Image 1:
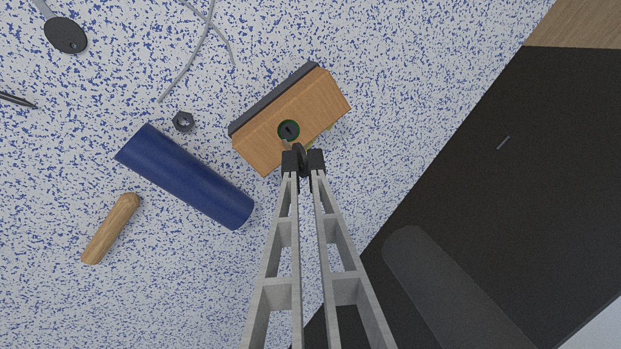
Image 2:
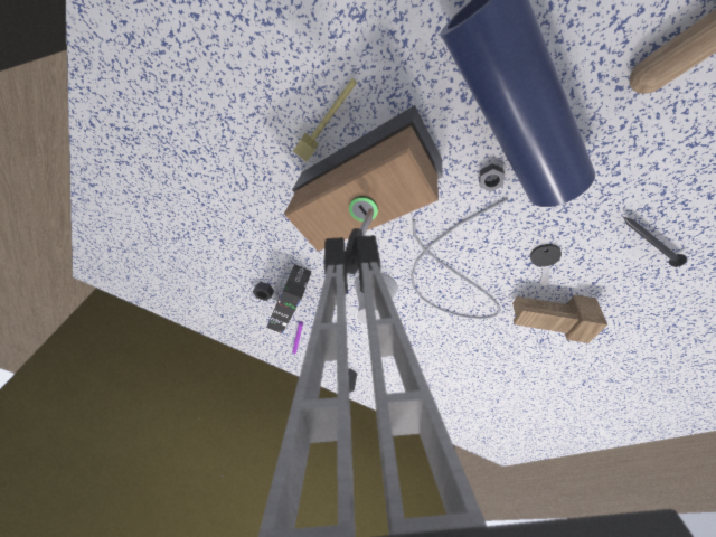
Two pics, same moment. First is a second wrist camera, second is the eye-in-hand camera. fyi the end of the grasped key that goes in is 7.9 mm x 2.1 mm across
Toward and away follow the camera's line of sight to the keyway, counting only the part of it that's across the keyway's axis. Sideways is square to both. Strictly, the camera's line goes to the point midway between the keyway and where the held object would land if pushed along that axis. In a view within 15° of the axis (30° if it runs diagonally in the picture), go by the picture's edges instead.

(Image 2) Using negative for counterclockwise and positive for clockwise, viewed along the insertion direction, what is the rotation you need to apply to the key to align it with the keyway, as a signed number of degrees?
-31°
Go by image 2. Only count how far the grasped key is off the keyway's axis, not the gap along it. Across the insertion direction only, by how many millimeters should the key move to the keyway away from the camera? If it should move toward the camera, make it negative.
+6.0 mm
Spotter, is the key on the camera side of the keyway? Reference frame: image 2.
Yes
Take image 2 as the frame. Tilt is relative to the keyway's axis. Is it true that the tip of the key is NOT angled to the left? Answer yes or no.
yes
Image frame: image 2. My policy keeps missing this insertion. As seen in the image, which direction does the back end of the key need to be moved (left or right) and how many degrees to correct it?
Right, 7 degrees
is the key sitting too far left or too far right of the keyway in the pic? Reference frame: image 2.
too far right
